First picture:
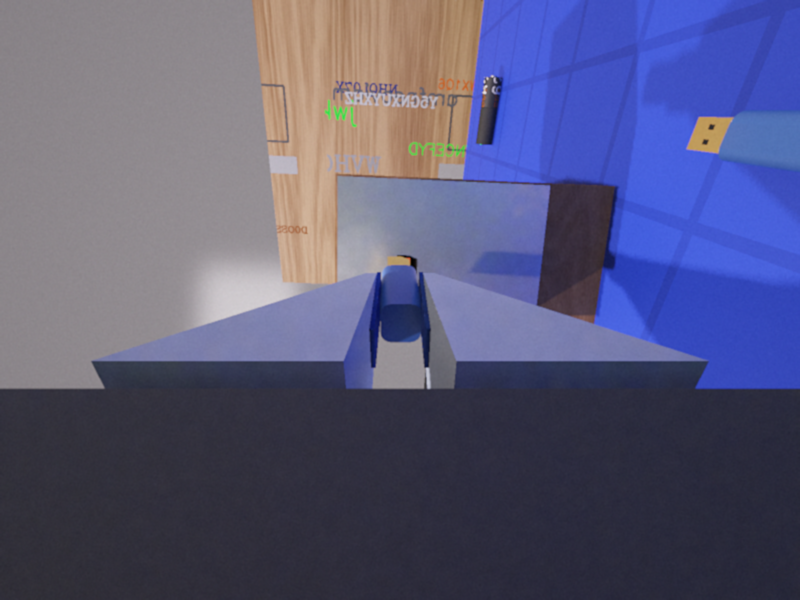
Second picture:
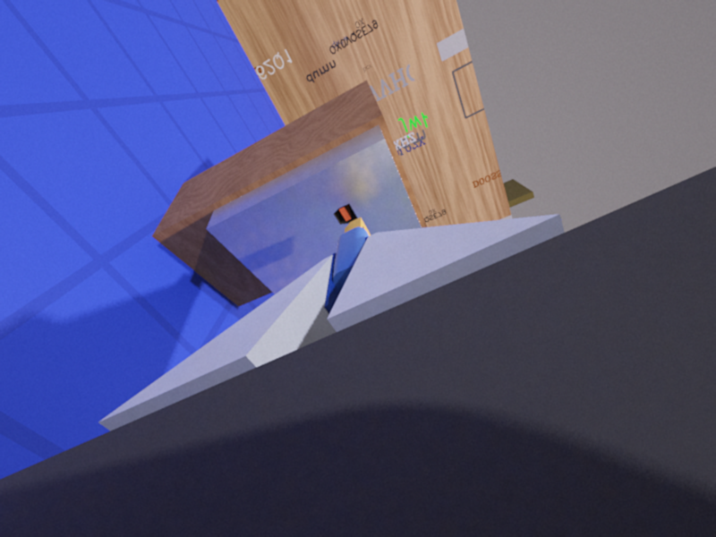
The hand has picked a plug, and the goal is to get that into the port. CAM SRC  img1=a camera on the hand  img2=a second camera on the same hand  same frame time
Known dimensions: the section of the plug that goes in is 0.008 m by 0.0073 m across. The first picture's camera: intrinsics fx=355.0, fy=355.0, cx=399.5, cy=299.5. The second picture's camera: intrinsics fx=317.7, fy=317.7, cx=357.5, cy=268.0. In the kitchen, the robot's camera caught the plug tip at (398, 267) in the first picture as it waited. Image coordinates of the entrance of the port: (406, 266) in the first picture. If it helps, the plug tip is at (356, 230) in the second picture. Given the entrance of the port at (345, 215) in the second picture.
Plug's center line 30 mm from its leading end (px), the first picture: (400, 308)
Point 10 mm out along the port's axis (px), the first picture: (408, 269)
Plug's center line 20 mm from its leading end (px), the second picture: (356, 254)
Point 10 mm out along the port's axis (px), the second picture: (347, 230)
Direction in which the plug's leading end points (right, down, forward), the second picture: [0.01, -0.50, 0.87]
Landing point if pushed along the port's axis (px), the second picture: (354, 213)
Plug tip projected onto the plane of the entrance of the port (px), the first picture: (397, 264)
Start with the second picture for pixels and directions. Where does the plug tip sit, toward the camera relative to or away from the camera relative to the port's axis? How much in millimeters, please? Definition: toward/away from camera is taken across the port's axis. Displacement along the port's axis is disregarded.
Toward, 0.4 mm
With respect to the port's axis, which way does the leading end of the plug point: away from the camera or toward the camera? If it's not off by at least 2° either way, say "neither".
Away
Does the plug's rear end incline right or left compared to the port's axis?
Left
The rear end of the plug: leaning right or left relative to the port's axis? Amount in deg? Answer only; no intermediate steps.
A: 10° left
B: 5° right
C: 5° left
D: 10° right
C
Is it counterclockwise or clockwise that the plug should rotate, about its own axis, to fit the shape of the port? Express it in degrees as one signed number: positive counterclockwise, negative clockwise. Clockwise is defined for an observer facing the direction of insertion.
-2
